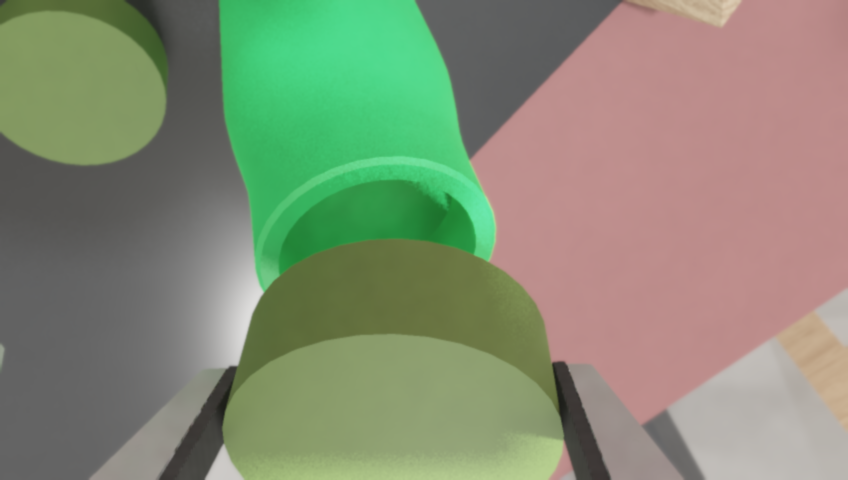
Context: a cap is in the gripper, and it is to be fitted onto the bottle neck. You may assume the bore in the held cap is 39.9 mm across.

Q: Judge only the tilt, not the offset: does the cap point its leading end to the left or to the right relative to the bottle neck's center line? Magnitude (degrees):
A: 12.8 deg right
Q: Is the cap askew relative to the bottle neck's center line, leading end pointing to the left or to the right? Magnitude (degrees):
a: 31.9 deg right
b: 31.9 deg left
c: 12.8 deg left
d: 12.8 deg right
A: d
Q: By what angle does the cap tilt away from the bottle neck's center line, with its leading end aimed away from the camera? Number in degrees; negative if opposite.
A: 5.2
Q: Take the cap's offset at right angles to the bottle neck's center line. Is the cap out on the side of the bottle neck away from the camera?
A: Yes
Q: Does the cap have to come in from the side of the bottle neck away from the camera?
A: Yes
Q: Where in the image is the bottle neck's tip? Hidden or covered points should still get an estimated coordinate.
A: (380, 259)
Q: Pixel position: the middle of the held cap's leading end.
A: (398, 351)
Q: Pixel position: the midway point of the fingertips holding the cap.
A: (396, 381)
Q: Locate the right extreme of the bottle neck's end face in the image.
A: (491, 230)
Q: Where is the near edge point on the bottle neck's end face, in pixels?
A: (357, 169)
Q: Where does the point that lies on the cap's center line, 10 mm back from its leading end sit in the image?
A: (395, 407)
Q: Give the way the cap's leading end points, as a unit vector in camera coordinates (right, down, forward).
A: [0.01, -0.64, 0.77]
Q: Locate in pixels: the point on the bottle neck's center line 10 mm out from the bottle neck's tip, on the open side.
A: (392, 305)
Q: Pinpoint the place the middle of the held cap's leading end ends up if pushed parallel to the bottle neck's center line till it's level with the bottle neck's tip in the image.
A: (379, 278)
